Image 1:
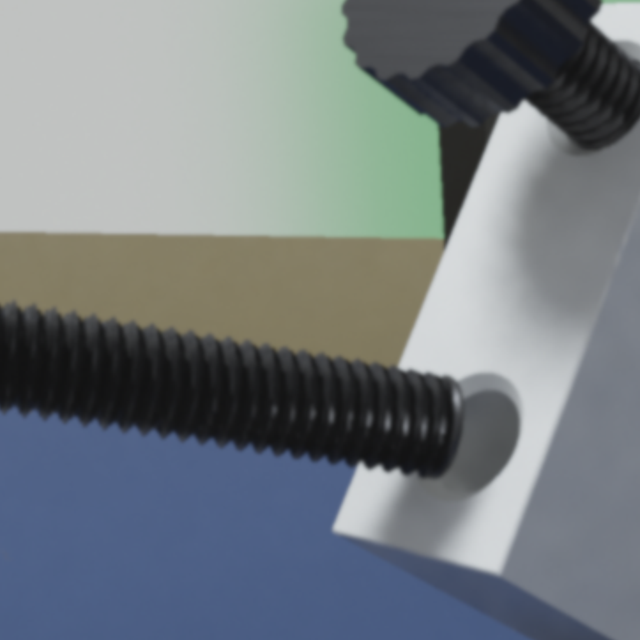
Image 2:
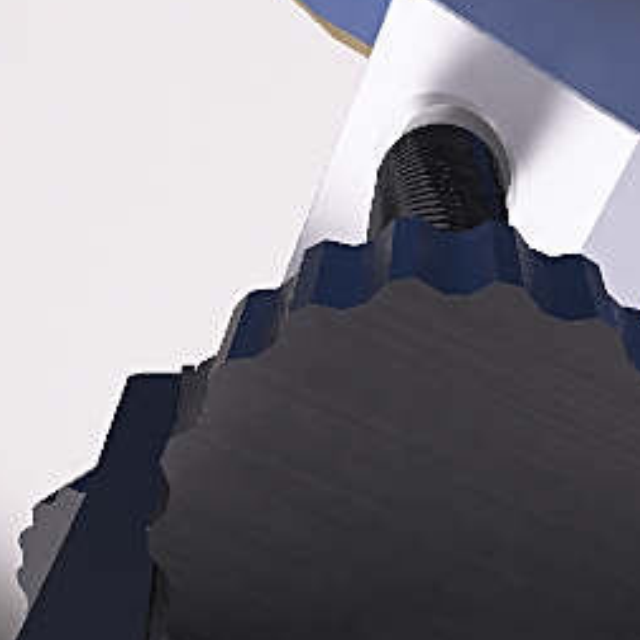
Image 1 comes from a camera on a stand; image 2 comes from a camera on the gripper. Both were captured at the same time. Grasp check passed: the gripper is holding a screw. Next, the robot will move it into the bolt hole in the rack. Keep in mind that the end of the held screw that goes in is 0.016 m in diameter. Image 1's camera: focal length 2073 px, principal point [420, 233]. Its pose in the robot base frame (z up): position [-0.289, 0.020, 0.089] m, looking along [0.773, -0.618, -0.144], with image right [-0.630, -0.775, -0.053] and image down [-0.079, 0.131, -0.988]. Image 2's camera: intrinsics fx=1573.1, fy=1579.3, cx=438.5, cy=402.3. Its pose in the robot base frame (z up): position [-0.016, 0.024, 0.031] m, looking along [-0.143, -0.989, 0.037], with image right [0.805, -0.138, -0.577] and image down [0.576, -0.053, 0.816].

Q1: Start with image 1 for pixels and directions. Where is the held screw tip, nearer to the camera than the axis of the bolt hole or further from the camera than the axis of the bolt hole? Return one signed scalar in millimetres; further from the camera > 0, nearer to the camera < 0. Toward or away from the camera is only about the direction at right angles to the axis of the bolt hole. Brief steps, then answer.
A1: Image 1: leading end at [445, 427], bolt hole at [467, 435]
Image 2: leading end at [439, 183], bolt hole at [444, 173]
Let g be the gap along the axis, d the offset away from image 1's camera, and s the offset downward in image 1
s ≈ 0.8 mm
In image 1 it looks 3.4 mm out along the axis: 0.72 g + 0.69 d = 3.4
In image 2 it looks 0.8 mm across the axis (down is positive): 0.95 d - 0.3 s = 0.8
Solving: g = 3.7 mm, d = 1.1 mm
Answer: 1.1

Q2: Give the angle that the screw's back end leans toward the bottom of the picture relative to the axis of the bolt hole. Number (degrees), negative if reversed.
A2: 21

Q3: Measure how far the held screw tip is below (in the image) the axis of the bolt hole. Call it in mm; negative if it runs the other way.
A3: 0.8

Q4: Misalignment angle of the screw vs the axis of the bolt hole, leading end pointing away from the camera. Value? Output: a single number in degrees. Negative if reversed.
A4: -21
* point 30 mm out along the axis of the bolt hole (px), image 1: [334, 352]
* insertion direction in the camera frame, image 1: [0.63, 0.45, 0.64]
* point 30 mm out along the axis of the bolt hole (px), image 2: [312, 246]
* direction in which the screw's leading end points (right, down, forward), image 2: [0.00, -0.38, 0.93]
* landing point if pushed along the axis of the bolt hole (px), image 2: [453, 175]
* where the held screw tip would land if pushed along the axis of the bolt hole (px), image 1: [460, 437]

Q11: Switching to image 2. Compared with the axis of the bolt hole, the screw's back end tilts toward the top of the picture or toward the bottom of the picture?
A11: down

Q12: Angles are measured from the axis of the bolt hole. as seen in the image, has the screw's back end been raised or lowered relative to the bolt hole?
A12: it's been lowered.
